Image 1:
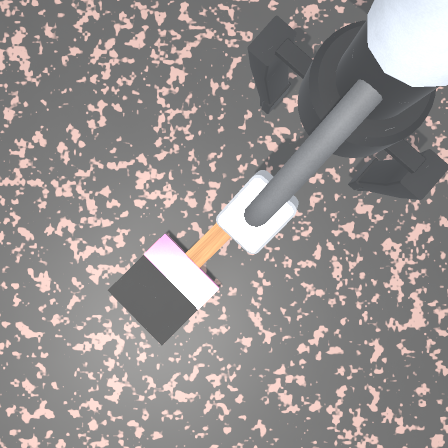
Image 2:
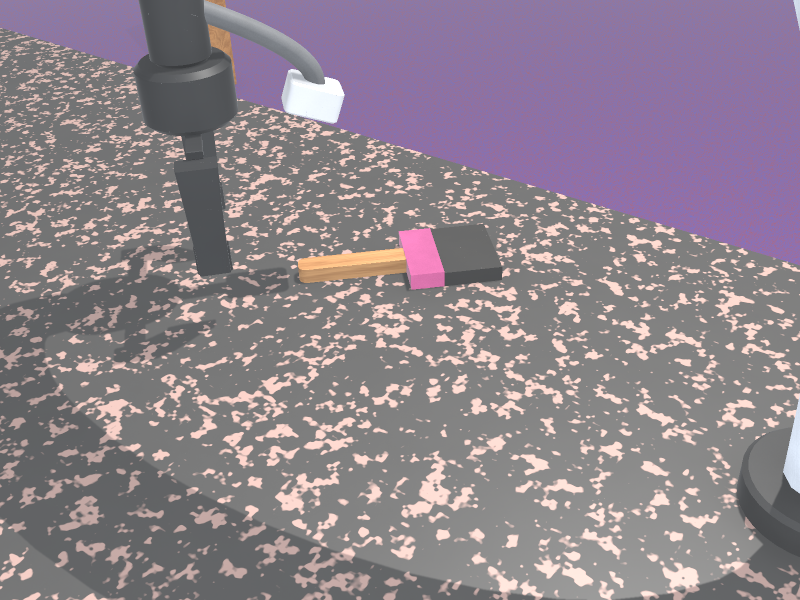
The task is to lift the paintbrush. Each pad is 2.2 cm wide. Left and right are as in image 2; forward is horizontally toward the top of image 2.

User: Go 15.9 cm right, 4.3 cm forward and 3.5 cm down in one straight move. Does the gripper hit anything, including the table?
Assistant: Yes
